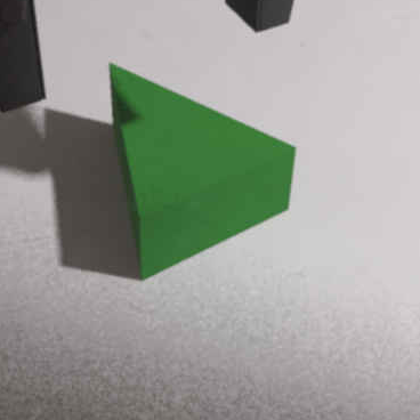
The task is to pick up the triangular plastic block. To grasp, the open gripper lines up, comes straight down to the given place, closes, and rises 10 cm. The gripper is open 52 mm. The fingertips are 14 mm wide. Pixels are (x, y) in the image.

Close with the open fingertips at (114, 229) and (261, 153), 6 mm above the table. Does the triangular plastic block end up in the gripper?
Yes.
